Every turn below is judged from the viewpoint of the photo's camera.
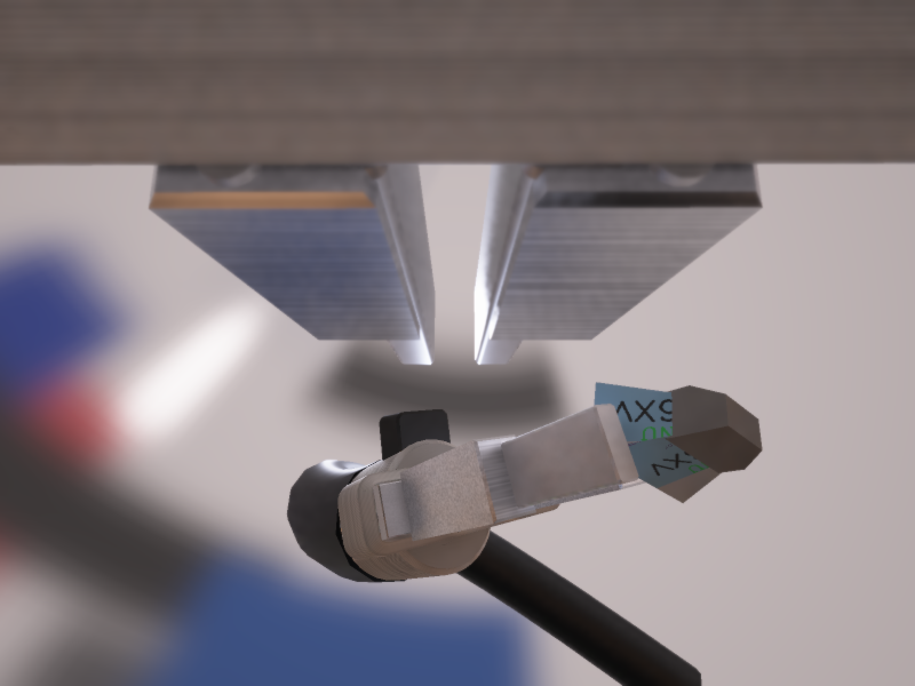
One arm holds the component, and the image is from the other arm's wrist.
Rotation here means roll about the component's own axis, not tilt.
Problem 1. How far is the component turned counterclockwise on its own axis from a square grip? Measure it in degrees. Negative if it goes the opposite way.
-29
